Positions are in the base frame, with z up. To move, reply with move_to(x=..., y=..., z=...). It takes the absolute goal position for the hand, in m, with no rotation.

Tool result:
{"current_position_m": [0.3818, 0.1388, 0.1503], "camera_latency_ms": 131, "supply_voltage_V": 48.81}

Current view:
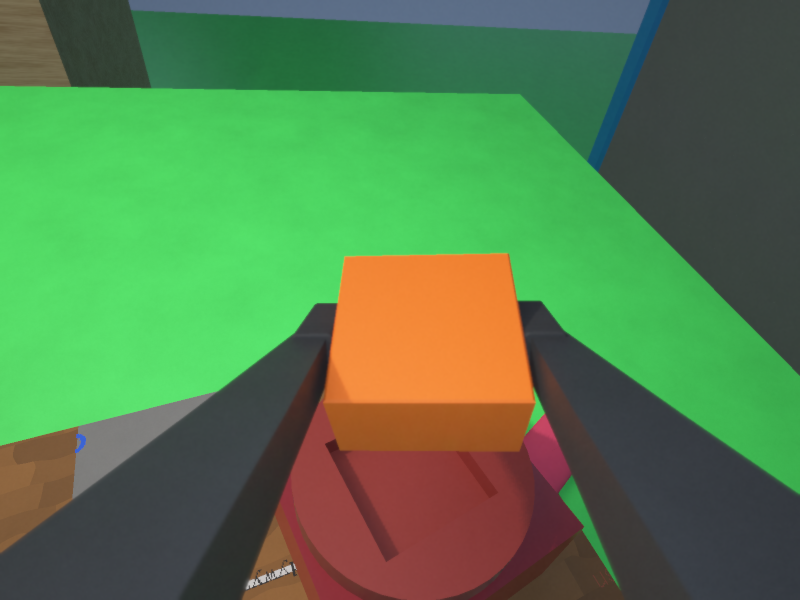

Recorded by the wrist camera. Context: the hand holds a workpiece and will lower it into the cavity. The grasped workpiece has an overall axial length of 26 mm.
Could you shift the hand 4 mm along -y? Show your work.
Now at [0.3818, 0.1388, 0.1503]
Move by [0.0000, -0.0040, 0.0000]
x: 0.3818 + 0.0000 = 0.3818
y: 0.1388 - 0.0040 = 0.1348
z: 0.1503 + 0.0000 = 0.1503
Answer: move_to(x=0.3818, y=0.1348, z=0.1503)
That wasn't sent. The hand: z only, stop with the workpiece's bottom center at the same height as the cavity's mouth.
move_to(x=0.3818, y=0.1388, z=0.0800)
